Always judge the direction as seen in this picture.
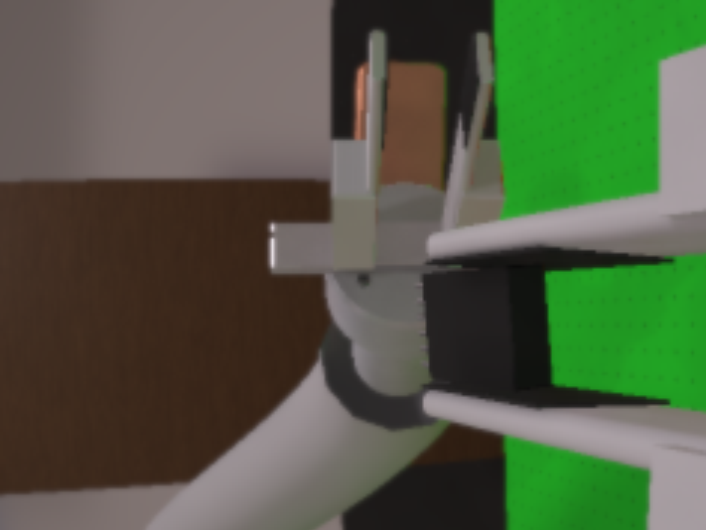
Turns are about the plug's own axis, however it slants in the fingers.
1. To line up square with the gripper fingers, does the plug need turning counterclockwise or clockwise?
Clockwise
